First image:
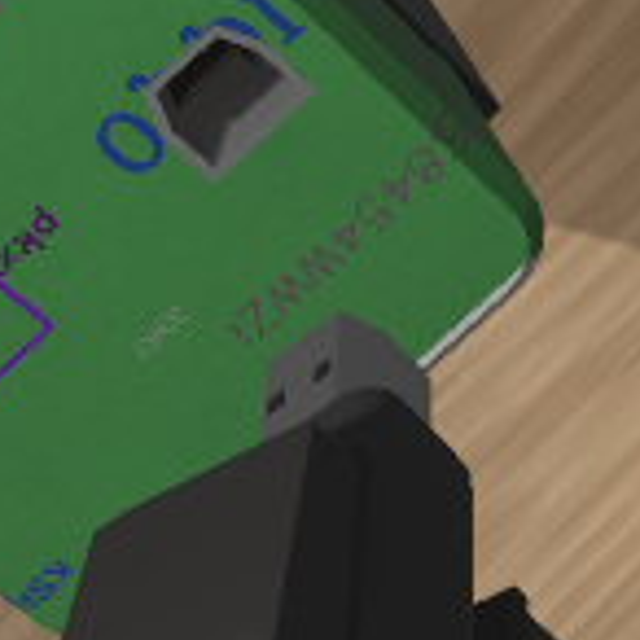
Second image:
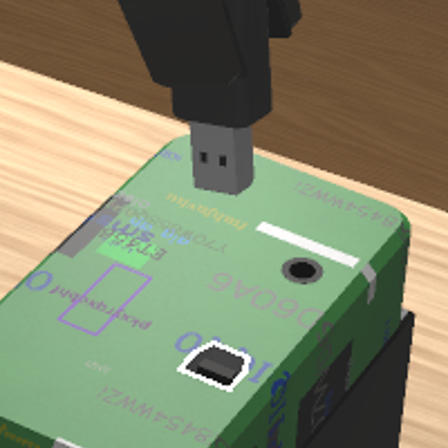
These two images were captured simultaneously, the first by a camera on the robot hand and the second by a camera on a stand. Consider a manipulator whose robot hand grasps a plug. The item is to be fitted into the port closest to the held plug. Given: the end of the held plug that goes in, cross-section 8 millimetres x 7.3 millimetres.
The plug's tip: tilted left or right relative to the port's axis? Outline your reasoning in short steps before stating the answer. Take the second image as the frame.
Tip at (227, 184)
10 mm back along its center line: (223, 125)
If it were straight, that would be at (230, 133)
The difference has a component of 7.4 px left
At about 6.39 px/mm, that's 7.4 / 6.39 = 1.2 mm
Its back end leans asin(1.2 / 10) = 7° that way, so its tip points right
So: Right

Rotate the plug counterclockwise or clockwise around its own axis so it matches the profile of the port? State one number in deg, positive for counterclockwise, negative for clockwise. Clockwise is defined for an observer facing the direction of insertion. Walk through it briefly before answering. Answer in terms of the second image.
Across its tip, its midline runs from (206, 180) to (249, 188)
Matched to the port, that would run from (205, 180) to (249, 188)
So it's rolled about 1° clockwise
So: 1

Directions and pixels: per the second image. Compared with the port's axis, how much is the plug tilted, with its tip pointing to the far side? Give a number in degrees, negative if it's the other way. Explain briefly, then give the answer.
Tip at (227, 184)
10 mm back along its center line: (223, 125)
If it were straight, that would be at (230, 133)
The difference has a component of 9.2 px to the far side
At about 3.73 px/mm, that's 9.2 / 3.73 = 2.5 mm
Its back end leans asin(2.5 / 10) = 14° that way, so its tip points to the near side
So: -14

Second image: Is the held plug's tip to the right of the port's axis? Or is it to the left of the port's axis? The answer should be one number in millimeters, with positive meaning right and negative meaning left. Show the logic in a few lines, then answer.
Tip at (227, 184), port at (217, 364)
Gap along the axis ≈ 38.2 mm
Pushed straight in, it lands at (216, 364)
Its miss has a component of 1.1 px left
Scale that way ≈ 5.94 px/mm
Offset = 1.1 / 5.94 = 0.2 mm
So: -0.2
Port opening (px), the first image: (222, 97)
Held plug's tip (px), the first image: (342, 372)
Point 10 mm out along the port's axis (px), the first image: (250, 159)
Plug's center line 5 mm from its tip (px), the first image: (339, 420)
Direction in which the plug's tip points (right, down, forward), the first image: [-0.05, -0.39, 0.92]
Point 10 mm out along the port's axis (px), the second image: (220, 319)
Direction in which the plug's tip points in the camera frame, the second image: [0.03, 0.92, 0.39]
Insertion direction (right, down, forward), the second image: [-0.09, 0.79, 0.60]
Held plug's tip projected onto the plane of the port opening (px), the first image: (220, 99)
